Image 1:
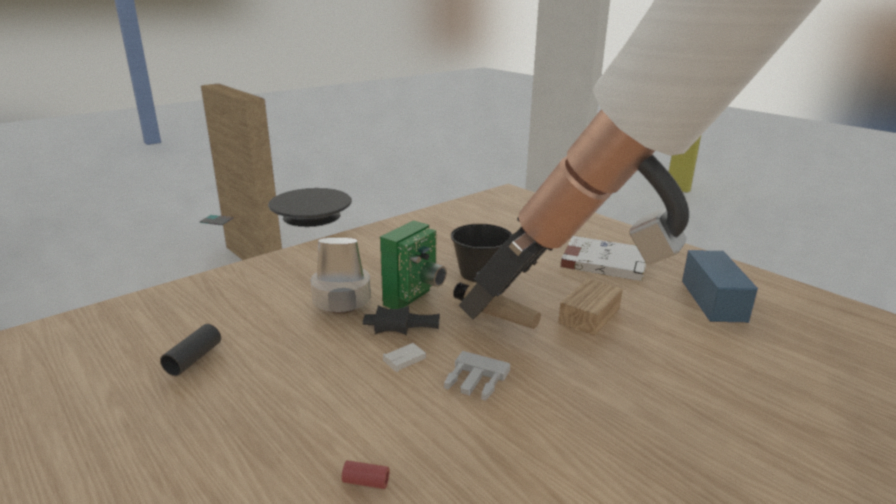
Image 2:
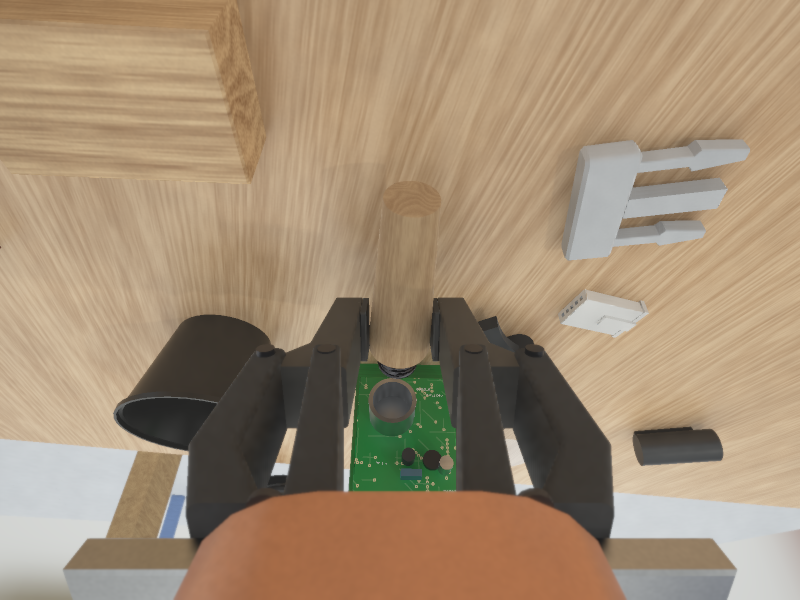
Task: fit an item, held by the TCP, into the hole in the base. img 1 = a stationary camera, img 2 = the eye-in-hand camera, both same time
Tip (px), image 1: [457, 290]
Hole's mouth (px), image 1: [440, 276]
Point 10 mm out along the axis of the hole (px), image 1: [449, 279]
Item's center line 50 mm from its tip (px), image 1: [505, 308]
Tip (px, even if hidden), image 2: [397, 362]
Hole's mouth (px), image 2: [392, 399]
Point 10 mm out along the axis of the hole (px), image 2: [393, 389]
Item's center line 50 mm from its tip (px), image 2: [404, 277]
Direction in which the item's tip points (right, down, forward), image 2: [-0.05, 0.63, 0.78]
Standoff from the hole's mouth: 19.8 mm
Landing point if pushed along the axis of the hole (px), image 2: [395, 384]
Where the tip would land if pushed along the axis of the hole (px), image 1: [439, 283]
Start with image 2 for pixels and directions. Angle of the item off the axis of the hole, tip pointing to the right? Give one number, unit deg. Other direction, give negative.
-1
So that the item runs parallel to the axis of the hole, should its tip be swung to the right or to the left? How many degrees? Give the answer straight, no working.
Right, 1 degree
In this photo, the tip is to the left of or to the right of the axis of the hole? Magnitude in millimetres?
Right, 1.1 mm
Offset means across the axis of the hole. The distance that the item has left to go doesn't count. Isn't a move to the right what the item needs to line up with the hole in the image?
No
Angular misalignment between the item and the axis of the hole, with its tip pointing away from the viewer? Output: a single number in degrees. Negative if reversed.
-2
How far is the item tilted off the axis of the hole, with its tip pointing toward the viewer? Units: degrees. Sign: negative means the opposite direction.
2
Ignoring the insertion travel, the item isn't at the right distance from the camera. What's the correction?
Bring it closer to the camera.
